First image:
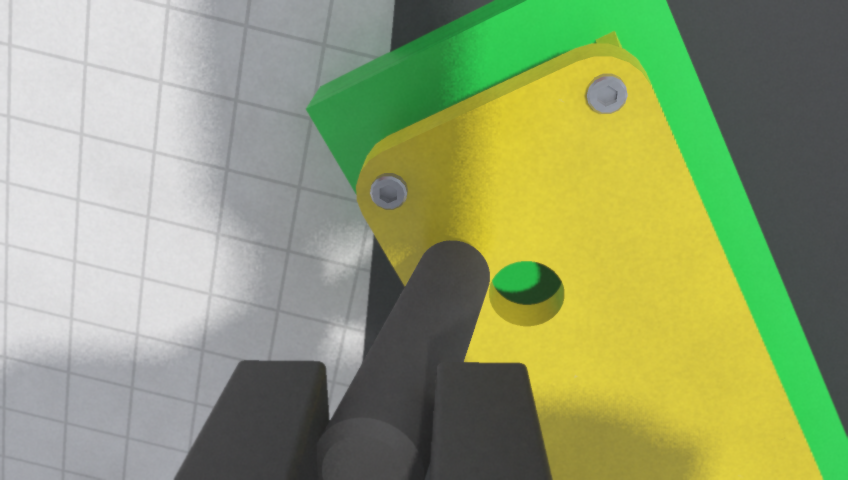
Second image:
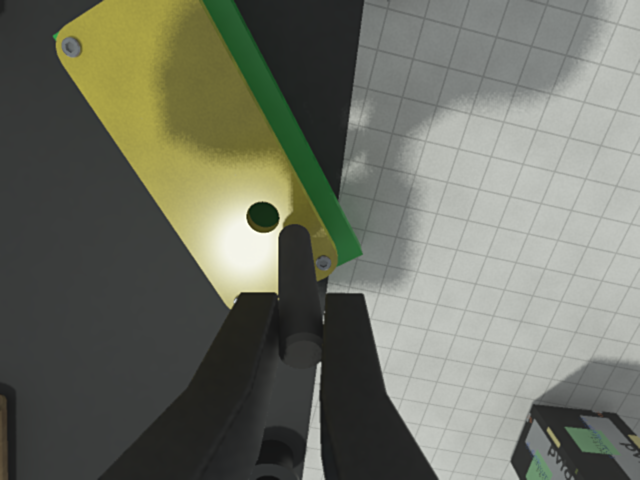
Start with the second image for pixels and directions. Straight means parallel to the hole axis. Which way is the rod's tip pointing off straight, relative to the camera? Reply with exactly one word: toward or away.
toward
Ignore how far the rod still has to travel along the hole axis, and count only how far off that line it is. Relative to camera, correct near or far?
Near
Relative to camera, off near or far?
Far
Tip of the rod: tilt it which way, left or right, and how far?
7° to the right
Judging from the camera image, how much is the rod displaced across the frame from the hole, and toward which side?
11.4 mm toward the right
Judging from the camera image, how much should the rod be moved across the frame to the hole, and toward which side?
11.4 mm toward the left
